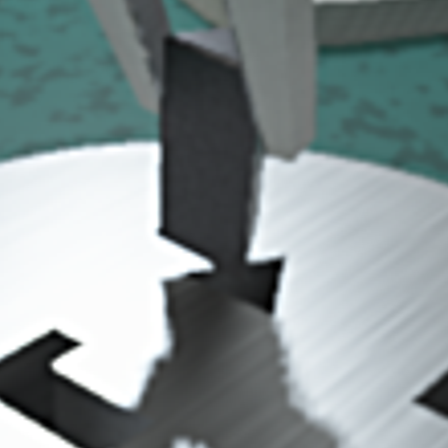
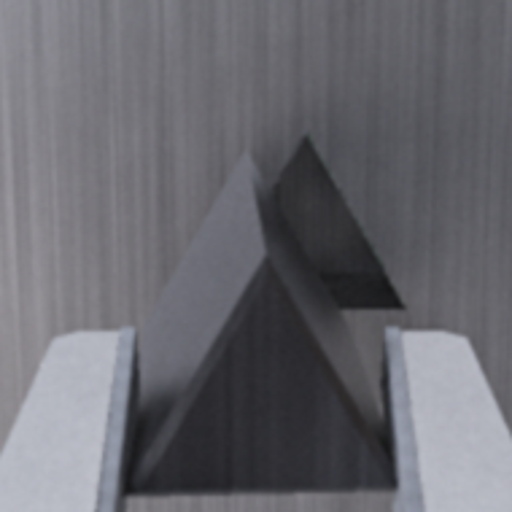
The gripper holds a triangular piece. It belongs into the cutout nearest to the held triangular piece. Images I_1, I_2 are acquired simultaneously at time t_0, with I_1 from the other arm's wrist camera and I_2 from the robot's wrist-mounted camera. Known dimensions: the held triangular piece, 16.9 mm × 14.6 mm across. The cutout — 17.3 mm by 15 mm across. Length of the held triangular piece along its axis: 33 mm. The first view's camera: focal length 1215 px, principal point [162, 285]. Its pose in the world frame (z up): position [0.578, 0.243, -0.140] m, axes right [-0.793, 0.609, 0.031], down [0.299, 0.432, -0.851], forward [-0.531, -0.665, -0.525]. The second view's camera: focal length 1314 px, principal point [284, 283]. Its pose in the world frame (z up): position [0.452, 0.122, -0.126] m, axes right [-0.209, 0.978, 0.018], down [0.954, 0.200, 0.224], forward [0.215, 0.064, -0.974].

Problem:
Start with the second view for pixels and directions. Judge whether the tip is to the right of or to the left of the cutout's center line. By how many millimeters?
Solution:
5.0 mm left
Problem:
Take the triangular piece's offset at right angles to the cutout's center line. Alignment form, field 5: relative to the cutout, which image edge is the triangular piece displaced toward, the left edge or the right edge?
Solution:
Left edge
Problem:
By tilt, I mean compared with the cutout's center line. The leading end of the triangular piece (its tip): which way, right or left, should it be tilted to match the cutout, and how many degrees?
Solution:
Right, 2.6°
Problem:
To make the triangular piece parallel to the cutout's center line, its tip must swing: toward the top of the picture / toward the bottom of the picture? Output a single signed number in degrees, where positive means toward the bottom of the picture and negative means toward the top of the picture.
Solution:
3.2
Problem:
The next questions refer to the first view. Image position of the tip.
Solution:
[219, 249]
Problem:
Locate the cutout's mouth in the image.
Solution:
[246, 280]
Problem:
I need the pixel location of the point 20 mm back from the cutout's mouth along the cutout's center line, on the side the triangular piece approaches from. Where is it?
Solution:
[256, 157]
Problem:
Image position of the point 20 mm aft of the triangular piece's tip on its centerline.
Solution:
[227, 130]
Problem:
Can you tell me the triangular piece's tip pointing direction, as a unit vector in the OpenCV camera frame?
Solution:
[-0.03, 0.81, 0.58]
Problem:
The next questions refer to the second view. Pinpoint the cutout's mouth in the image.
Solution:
[306, 253]
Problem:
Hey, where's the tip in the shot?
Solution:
[245, 266]
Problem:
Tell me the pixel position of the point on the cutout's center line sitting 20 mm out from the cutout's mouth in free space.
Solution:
[315, 311]
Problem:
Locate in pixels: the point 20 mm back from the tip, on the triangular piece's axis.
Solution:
[256, 345]
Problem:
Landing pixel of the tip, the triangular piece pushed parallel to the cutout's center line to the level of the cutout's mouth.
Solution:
[246, 257]
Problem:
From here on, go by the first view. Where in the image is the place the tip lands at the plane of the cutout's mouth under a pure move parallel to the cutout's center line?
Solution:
[218, 268]
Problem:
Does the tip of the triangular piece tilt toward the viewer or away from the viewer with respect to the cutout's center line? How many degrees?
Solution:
4.1° away
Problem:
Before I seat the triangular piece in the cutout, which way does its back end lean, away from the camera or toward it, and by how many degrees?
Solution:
Toward the camera, by 4.1 degrees.
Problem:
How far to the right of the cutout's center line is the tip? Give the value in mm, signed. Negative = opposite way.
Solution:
-4.3
